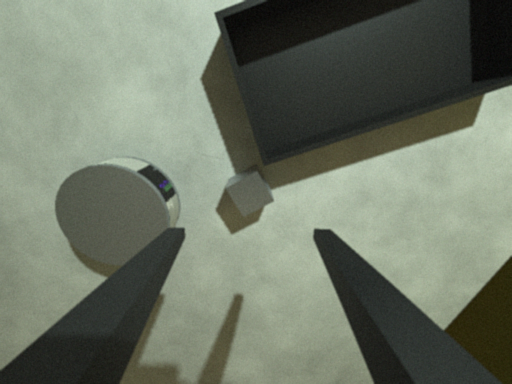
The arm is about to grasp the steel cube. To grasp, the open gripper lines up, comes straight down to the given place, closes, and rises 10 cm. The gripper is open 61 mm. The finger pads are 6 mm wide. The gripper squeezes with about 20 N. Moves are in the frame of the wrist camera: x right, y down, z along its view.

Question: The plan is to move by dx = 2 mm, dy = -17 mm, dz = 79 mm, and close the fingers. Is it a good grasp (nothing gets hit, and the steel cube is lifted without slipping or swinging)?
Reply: Yes
